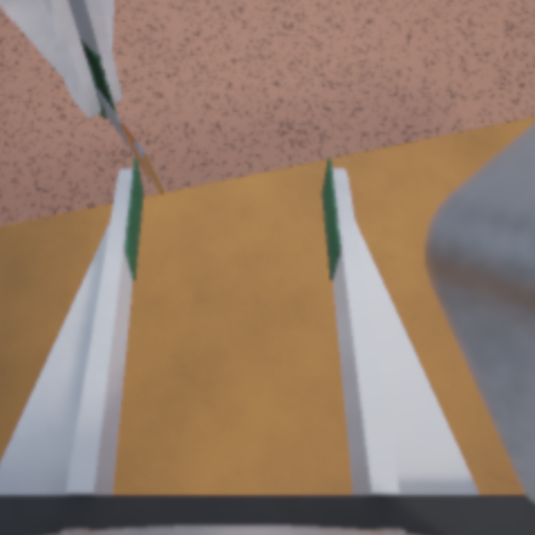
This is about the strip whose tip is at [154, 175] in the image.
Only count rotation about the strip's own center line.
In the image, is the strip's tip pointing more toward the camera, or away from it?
Toward
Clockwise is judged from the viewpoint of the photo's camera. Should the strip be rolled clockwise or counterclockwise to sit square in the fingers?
Clockwise
